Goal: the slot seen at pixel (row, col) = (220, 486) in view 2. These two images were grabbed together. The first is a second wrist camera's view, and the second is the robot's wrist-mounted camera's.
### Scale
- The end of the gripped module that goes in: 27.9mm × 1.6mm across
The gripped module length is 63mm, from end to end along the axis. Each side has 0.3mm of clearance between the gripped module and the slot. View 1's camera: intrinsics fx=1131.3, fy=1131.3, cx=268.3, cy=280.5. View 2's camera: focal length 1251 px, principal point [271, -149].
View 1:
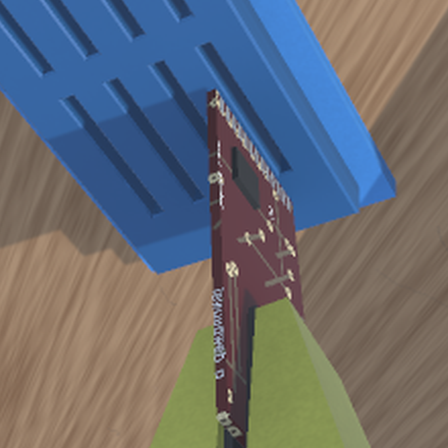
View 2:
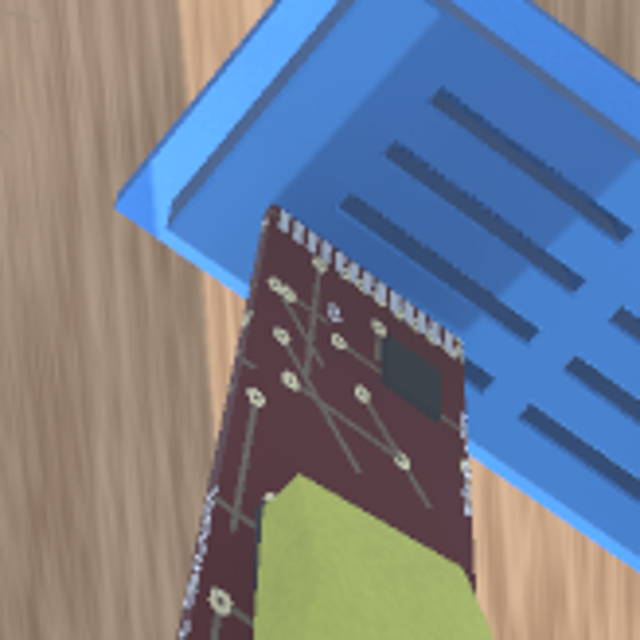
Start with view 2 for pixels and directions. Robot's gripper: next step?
Tilt the gripped module's back end 6° right and 3° to the near side, pivoting on its tip. Shift the gripped module 15 mm right and 4 mm to the near side. Then slide it straight in.
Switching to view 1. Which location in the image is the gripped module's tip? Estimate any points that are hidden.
[251, 149]
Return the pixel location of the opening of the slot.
[157, 144]
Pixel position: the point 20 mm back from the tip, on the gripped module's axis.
[257, 235]
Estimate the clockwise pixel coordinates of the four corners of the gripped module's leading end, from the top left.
[206, 91], [215, 87], [292, 201], [283, 205]
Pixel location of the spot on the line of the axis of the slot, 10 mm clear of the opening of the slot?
[150, 186]
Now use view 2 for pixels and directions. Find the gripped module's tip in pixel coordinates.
[364, 275]
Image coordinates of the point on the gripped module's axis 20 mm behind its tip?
[356, 394]
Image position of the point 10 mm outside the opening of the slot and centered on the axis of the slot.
[499, 266]
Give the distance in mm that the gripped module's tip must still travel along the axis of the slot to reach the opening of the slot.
1 mm
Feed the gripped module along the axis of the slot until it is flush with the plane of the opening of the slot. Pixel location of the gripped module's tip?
[364, 273]
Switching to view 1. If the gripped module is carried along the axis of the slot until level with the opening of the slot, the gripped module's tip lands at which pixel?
[251, 147]
